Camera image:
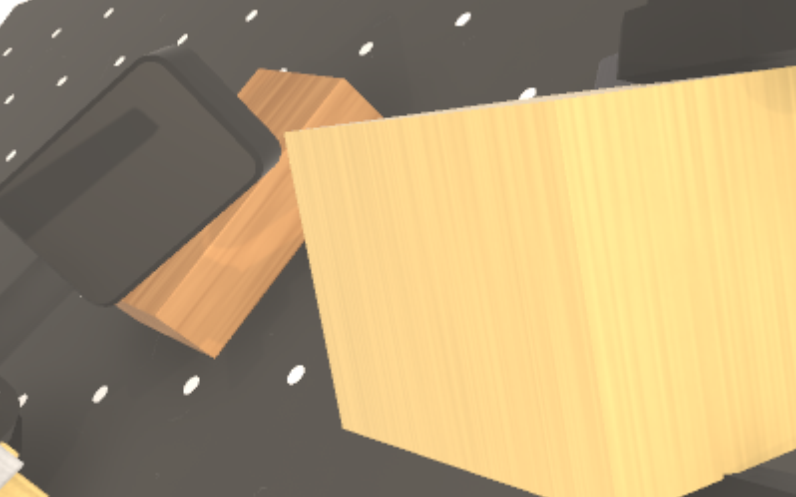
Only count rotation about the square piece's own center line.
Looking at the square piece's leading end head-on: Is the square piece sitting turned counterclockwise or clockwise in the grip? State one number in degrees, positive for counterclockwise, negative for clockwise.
-15
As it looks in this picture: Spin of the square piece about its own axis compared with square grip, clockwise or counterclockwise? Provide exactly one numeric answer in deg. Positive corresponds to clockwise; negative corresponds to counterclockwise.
-15
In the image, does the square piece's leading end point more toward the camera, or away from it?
away
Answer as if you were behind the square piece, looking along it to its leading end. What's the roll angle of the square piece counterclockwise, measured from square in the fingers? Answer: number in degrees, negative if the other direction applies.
15
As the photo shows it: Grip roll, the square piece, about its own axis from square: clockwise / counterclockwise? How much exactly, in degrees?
counterclockwise, 15°
